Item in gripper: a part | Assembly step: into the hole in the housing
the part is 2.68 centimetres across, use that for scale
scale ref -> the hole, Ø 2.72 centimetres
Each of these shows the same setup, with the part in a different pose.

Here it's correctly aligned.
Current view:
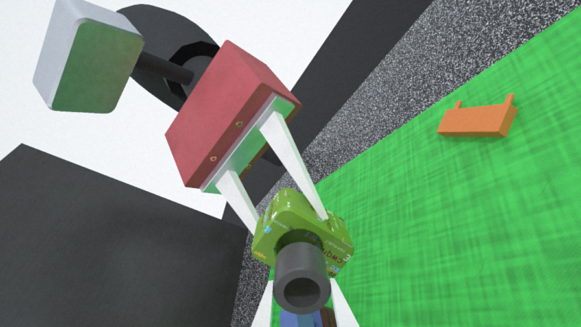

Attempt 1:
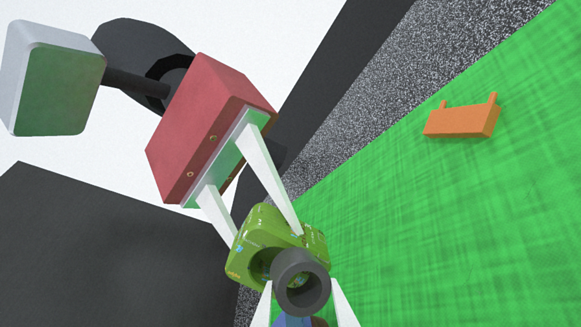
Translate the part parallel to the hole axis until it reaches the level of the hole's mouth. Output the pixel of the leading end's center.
[294, 266]
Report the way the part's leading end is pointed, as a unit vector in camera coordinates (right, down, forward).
[-0.20, -0.02, 0.98]
